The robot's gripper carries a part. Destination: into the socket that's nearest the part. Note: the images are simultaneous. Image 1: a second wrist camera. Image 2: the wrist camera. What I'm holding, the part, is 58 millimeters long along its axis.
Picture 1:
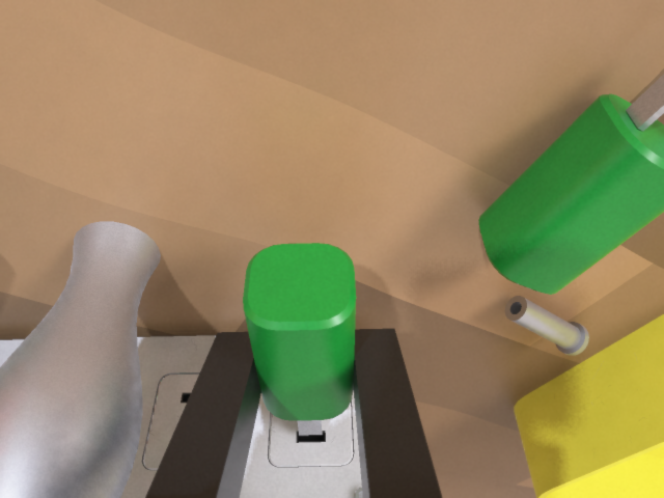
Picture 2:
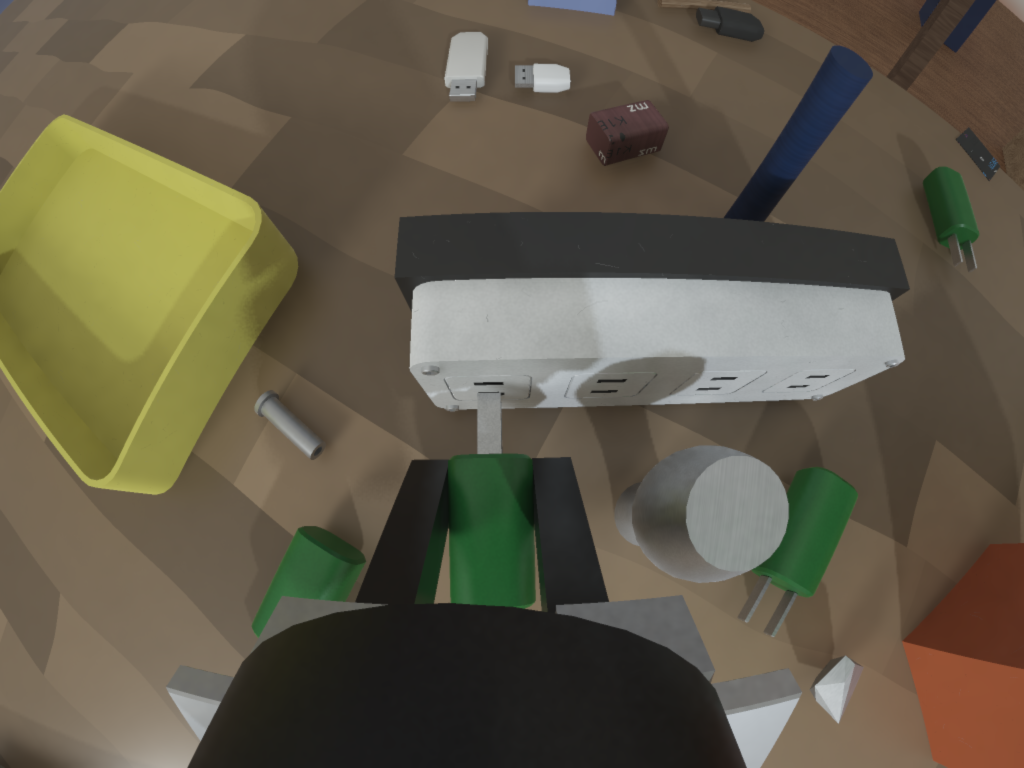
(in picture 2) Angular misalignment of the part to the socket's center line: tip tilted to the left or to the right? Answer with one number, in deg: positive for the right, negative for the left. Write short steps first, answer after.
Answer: Tip at x=489, y=397
50 mm back along its center line: x=493, y=573
If it were straight, that would be at x=493, y=573
The difference has a component of 0.0 px to the left
At about 3.63 px/mm, that's 0.0 / 3.63 = 0.0 mm
Its rear end leans asin(0.0 / 50) = 0° that way
Final answer: 0

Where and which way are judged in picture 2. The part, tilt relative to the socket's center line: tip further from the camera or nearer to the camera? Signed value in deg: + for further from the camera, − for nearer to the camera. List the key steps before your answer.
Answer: If it were straight, the part would be seen about 77° from end-on
It's seen about 78° from end-on
Its rear end leans 78 - 77 = 1° further from the camera, so its tip points nearer to the camera
Final answer: -1

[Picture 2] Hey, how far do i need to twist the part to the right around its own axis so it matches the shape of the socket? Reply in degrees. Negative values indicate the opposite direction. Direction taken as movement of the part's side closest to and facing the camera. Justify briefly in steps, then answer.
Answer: Across its tip, its midline runs from x=479, y=397 to x=500, y=396
Matched to the socket, that would run from x=479, y=397 to x=500, y=396
So it's rolled about 0°
Final answer: 0

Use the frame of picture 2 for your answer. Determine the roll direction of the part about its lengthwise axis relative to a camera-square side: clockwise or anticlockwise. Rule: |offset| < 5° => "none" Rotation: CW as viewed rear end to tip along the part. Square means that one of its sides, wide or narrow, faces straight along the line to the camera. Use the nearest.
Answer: none
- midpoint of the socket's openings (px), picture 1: x=311, y=415
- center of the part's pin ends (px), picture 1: x=310, y=411
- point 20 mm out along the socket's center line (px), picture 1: x=308, y=380
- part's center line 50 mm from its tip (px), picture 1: x=301, y=304
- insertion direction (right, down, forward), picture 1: [0.01, 0.68, 0.74]
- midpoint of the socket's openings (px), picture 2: x=489, y=389
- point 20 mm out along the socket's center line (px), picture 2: x=490, y=458
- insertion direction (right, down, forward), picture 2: [-0.02, -0.97, 0.25]
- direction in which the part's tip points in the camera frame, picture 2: [-0.02, -0.97, 0.24]
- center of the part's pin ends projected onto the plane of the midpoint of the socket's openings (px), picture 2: x=489, y=389
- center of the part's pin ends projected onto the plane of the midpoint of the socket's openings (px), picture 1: x=311, y=415
